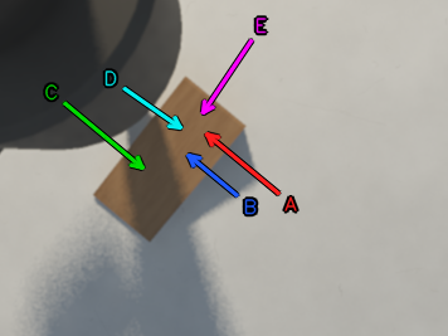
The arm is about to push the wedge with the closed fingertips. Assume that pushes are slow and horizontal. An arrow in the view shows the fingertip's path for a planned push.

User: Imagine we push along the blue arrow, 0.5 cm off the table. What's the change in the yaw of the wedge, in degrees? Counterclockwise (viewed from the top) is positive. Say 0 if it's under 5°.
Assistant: 0
